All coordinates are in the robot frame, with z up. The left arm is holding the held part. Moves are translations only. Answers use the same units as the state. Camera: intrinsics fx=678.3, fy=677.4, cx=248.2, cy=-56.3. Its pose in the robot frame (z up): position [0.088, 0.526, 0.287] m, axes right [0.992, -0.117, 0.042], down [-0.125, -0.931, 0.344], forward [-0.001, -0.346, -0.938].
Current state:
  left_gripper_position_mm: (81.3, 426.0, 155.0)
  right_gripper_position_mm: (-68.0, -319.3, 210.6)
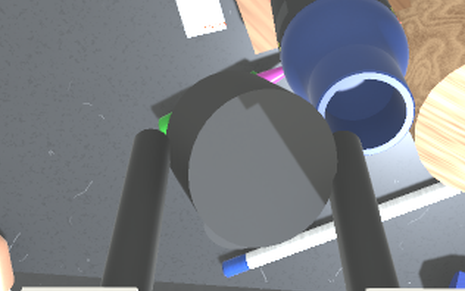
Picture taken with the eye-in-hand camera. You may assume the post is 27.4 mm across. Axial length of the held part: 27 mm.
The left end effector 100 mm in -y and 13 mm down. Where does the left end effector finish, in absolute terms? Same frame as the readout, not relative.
(81.3, 326.0, 142.0)
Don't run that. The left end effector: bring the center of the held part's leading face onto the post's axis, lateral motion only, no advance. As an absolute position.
(117.0, 416.8, 155.0)
